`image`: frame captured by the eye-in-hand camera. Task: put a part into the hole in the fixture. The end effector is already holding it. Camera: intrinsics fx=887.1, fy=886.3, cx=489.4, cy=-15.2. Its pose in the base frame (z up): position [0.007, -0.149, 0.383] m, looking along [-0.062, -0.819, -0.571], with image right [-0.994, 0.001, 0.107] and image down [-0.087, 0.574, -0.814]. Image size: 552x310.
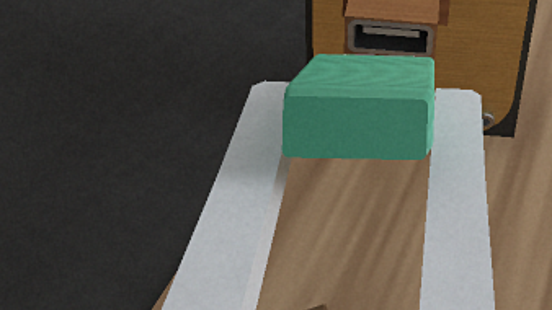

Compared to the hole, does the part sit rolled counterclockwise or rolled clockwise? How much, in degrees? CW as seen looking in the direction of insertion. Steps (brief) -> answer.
Across its tip, its midline runs from (342, 67) to (414, 69)
Matched to the hole, that would run from (342, 65) to (414, 71)
So it's rolled about 3° counterclockwise
Answer: counterclockwise, 3 degrees
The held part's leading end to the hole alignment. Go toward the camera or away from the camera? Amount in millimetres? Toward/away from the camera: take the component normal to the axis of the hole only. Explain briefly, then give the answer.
Tip at (378, 68), hole at (390, 38)
Gap along the axis ≈ 7.5 mm
Pushed straight in, it lands at (382, 40)
Its miss has a component of 2.1 px away from the camera
Scale that way ≈ 4.5 px/mm
Offset = 2.1 / 4.5 = 0.5 mm
Answer: toward, 0.5 mm
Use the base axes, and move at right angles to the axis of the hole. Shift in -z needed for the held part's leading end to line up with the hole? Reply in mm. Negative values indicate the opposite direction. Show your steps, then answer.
Move right ≈ 1.2 mm, along [-1.00, 0.00, -0.08]
Move away from the camera ≈ -0.5 mm, along [0.08, 0.00, -1.00]
z: 1.2 × -0.08 + -0.5 × -1.0 = 0.4 mm
Answer: -0.4
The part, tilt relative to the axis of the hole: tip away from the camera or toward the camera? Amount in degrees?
away, 32 degrees
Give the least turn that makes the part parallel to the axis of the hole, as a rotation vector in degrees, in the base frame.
[-32, 0, 0]
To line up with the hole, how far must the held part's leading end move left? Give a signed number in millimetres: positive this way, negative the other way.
-1.2
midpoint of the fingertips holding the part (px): (369, 97)
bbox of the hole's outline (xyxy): [353, 24, 428, 53]
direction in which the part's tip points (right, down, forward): [-0.06, -0.06, 1.00]
